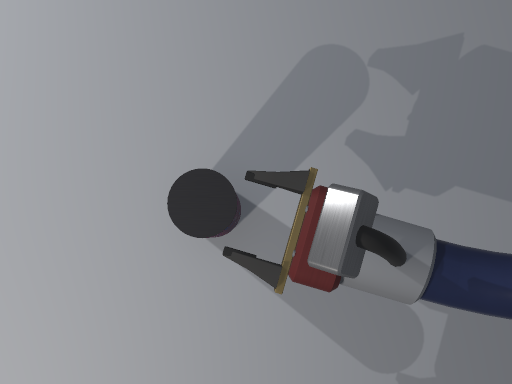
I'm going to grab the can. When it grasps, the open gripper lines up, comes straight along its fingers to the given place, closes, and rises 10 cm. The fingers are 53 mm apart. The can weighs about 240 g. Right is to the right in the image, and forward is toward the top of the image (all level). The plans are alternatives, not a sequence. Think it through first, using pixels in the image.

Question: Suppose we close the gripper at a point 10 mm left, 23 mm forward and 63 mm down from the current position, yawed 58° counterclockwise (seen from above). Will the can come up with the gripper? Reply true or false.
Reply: Open fingertips: [205, 165] and [246, 211]
Their height above the table: 67 mm
Way in: clear.
The fingers overlap it by 5 mm from their tips.
They only catch its edge, so the first finger pushes it aside.
Answer: false

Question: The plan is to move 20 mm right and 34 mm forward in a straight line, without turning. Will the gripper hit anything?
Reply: Path of the gripper's tip: [234, 212] to [261, 168]
Height above the table: 130 mm to 130 mm
Nothing is in the way.
Answer: No.
